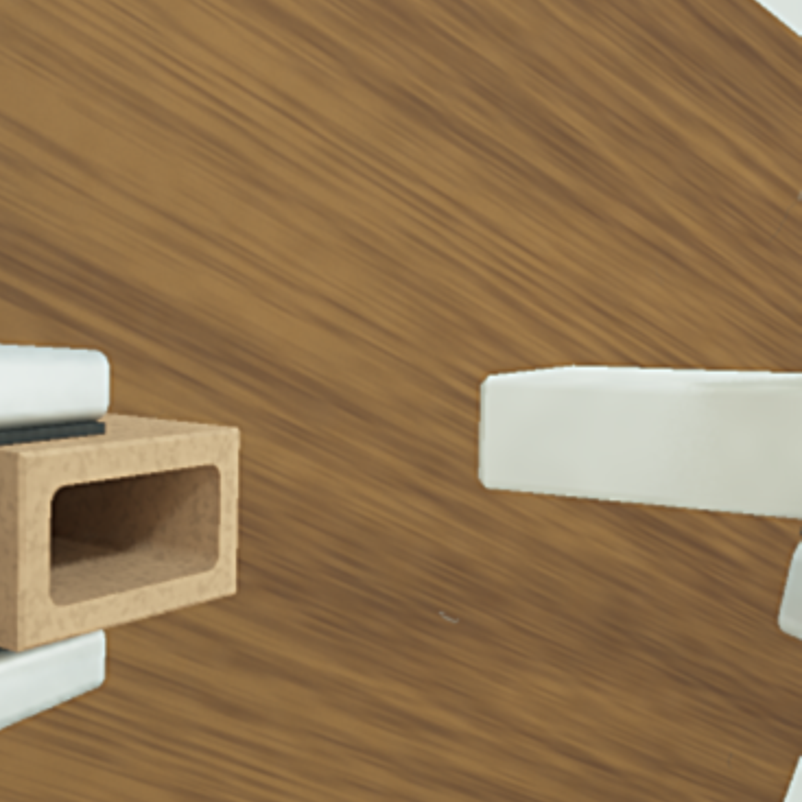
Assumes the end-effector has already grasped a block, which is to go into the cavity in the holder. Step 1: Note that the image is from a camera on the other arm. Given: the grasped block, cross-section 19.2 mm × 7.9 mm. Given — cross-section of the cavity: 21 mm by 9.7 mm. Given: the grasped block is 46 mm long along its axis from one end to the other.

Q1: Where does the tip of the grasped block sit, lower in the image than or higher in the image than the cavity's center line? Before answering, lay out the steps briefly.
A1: Leading end at (525, 422), cavity at (141, 531)
Gap along the axis ≈ 26.2 mm
Pushed straight in, it lands at (252, 398)
Its miss has a component of 146.5 px up in the image
Scale that way ≈ 11.43 px/mm
Offset = 146.5 / 11.43 = 12.8 mm
Final answer: higher

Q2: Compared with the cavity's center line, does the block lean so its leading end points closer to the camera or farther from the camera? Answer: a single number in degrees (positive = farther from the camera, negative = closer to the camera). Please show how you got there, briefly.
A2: Leading end at (525, 422)
10 mm back along its center line: (664, 431)
If it were straight, that would be at (660, 434)
The difference has a component of 4.8 px farther from the camera
At about 5.23 px/mm, that's 4.8 / 5.23 = 0.9 mm
Its back end leans asin(0.9 / 10) = 5° that way, so its leading end points closer to the camera
Final answer: -5

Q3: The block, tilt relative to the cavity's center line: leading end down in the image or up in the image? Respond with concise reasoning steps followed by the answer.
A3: Leading end at (525, 422)
10 mm back along its center line: (664, 431)
If it were straight, that would be at (660, 434)
The difference has a component of 4.4 px up in the image
At about 14.01 px/mm, that's 4.4 / 14.01 = 0.3 mm
Its back end leans asin(0.3 / 10) = 2° that way, so its leading end points down in the image
Final answer: down

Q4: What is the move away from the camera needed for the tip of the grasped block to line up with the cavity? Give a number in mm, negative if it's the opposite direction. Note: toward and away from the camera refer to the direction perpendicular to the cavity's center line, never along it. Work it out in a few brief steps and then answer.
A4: Leading end at (525, 422), cavity at (141, 531)
Gap along the axis ≈ 26.2 mm
Pushed straight in, it lands at (252, 398)
Its miss has a component of 92.4 px farther from the camera
Scale that way ≈ 7.26 px/mm
Offset = 92.4 / 7.26 = 12.7 mm
Final answer: -12.7

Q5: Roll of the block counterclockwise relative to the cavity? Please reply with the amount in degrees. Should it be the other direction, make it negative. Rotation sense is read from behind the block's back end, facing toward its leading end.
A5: 0

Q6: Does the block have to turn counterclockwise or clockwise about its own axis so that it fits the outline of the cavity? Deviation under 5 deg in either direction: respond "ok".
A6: ok

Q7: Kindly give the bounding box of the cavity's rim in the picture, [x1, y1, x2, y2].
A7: [48, 462, 221, 610]

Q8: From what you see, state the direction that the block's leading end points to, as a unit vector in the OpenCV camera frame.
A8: [-0.78, -0.04, 0.63]

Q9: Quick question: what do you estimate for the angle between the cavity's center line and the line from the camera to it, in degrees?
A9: 49

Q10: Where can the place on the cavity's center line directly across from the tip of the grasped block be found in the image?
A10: (422, 586)
